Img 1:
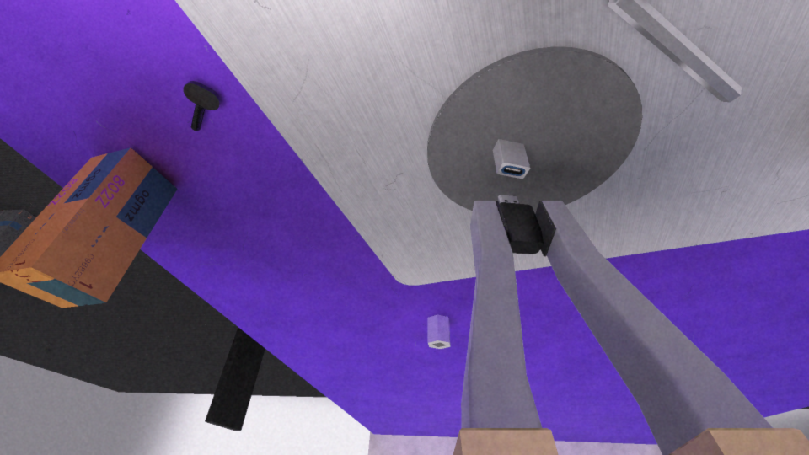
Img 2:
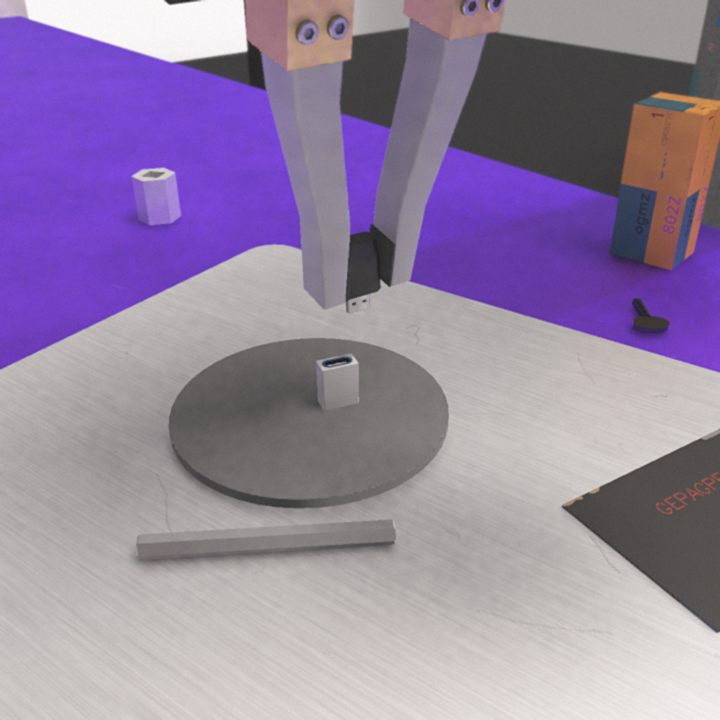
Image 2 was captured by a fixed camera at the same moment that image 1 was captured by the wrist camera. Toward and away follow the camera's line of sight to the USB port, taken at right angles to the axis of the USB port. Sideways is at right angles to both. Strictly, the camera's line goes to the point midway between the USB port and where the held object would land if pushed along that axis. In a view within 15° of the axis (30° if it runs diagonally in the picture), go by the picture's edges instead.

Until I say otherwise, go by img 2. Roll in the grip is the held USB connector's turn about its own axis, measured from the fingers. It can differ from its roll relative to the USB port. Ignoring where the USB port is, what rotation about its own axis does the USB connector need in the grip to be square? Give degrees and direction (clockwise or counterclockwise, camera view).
9.5° counterclockwise

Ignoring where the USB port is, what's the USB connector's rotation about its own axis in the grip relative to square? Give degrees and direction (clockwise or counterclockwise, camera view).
9.5° clockwise

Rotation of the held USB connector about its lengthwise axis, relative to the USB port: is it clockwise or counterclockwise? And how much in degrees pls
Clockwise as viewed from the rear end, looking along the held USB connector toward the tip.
2.2° counterclockwise

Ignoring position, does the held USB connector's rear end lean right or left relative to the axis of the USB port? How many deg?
3.1° left

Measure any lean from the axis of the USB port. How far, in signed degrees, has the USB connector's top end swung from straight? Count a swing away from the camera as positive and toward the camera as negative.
-4.6°
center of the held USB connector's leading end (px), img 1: (507, 197)
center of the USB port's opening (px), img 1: (513, 170)
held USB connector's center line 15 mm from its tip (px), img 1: (516, 225)
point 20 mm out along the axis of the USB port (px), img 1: (520, 204)
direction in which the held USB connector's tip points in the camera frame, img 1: [-0.04, -0.76, 0.64]
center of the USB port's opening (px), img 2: (337, 362)
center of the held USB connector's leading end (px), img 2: (358, 309)
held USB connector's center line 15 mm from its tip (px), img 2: (355, 268)
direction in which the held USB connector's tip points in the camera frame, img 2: [0.06, 0.81, 0.59]
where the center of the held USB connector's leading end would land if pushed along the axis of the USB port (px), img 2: (358, 361)
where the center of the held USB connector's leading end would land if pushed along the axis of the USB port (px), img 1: (500, 164)
